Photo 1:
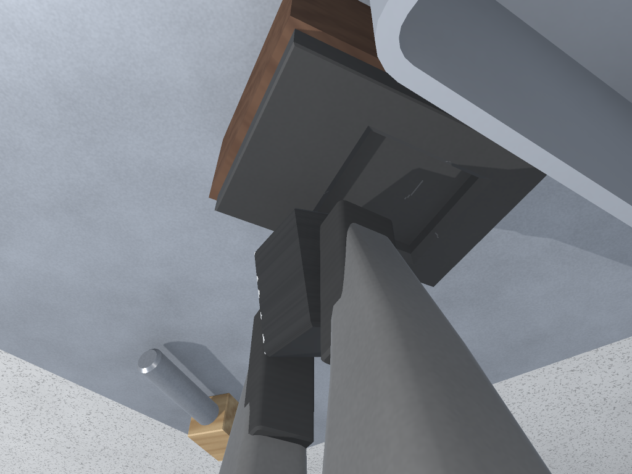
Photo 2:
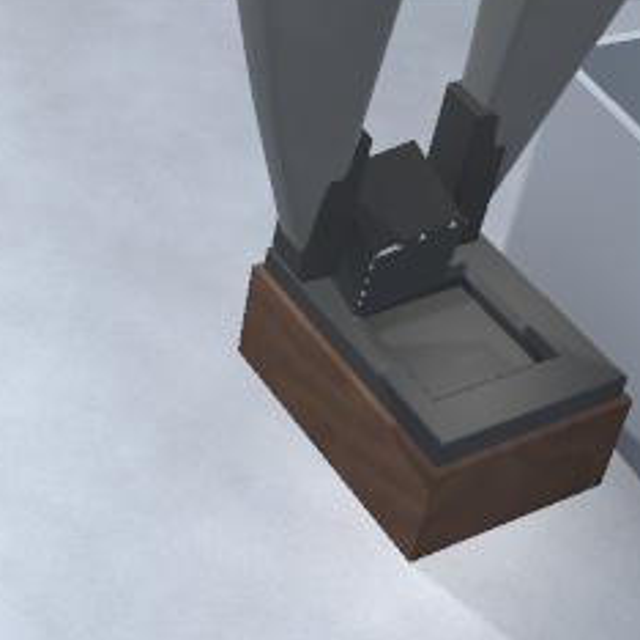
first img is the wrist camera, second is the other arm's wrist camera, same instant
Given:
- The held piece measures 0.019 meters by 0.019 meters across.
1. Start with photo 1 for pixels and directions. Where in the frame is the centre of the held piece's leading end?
(313, 234)
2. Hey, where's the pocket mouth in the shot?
(393, 203)
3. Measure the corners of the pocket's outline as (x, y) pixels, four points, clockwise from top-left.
(371, 135), (480, 182), (411, 258), (313, 222)
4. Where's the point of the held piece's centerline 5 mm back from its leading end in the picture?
(316, 256)
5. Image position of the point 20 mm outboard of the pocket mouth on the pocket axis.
(402, 272)
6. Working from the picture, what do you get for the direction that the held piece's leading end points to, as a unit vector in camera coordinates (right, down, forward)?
[-0.14, -0.89, 0.44]
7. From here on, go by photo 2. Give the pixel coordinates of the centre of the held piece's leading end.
(374, 261)
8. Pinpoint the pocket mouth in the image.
(451, 328)
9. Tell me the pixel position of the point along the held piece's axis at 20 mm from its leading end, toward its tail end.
(391, 207)
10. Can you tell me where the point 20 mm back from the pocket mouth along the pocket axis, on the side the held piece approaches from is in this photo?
(473, 248)
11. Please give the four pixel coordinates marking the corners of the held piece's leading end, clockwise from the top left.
(312, 241), (392, 209), (437, 282), (355, 316)
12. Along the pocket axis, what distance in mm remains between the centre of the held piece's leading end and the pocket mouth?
8.1 mm
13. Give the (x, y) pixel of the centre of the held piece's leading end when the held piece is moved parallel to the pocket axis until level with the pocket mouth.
(367, 293)
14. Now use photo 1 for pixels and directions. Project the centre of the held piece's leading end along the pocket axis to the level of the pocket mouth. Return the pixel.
(313, 209)
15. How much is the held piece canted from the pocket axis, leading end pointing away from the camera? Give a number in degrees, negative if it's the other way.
-19
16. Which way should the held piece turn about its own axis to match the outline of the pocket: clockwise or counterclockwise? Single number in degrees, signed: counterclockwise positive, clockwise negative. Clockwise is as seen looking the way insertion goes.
3
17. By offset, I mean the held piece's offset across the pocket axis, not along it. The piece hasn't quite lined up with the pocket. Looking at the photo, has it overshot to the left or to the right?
It has overshot to the left.
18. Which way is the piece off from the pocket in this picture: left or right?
left
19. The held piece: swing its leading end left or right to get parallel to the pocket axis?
right
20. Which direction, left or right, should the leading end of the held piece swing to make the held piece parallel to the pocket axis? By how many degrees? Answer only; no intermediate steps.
right, 8 degrees
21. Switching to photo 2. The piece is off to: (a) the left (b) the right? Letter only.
a
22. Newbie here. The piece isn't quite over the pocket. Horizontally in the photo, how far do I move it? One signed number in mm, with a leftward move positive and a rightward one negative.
-17.1 mm
